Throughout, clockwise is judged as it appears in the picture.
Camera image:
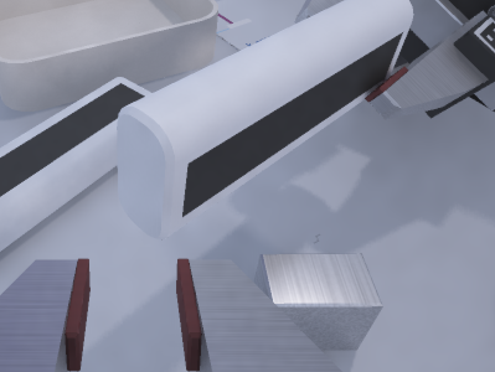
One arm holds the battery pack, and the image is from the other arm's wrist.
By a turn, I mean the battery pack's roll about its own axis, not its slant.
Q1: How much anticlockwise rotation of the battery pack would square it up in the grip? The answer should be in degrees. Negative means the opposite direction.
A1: -28
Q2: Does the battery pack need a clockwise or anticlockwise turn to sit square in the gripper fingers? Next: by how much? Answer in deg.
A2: Clockwise, 28°
